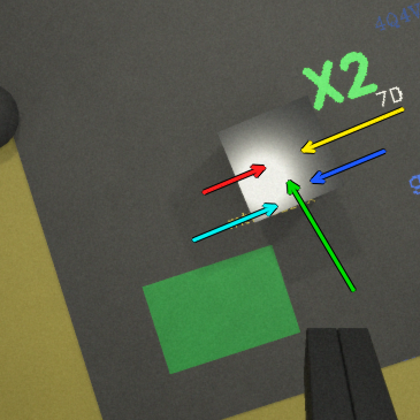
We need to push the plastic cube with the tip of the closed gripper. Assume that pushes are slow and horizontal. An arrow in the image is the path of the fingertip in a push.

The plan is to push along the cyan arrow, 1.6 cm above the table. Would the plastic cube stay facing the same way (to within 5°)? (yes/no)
no
